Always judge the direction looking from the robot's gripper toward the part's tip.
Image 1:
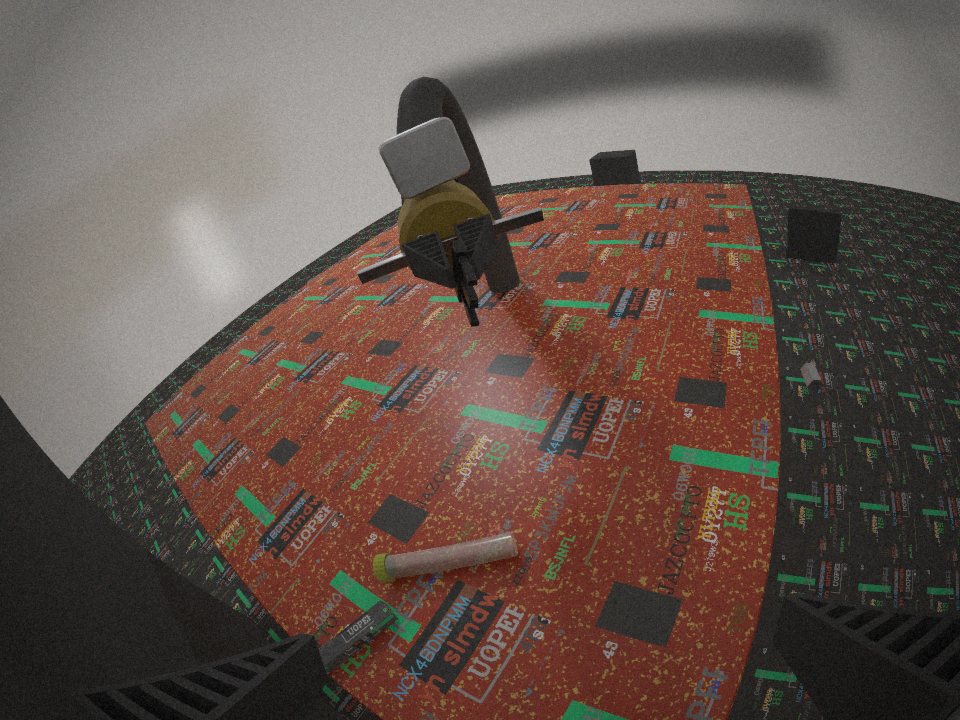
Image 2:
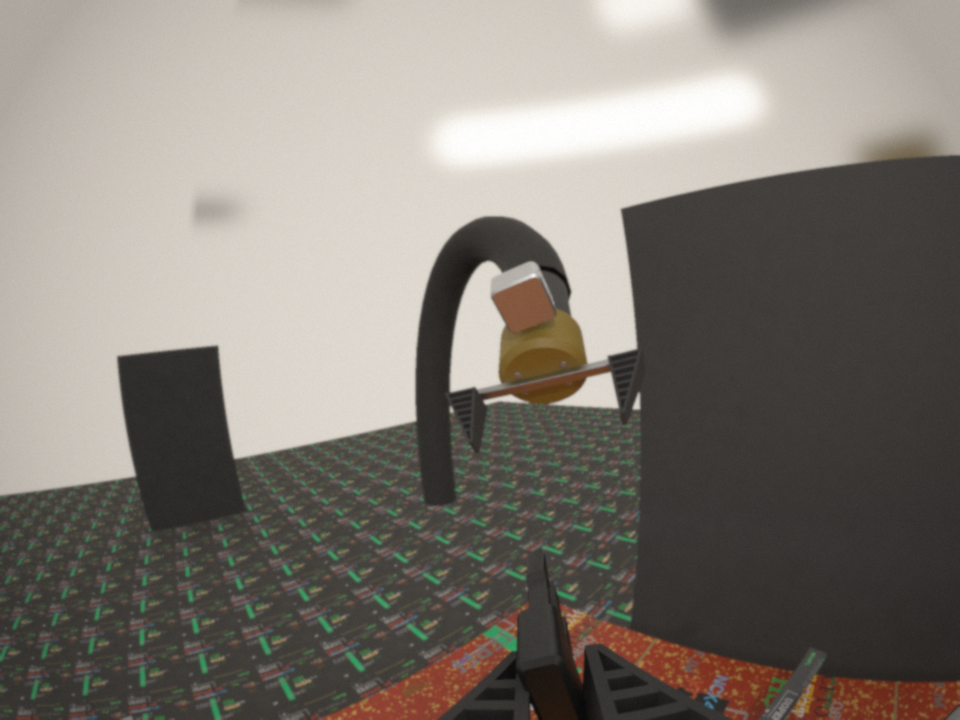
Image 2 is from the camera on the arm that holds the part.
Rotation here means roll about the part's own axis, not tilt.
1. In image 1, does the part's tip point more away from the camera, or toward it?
toward

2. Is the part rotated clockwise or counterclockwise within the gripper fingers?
counterclockwise
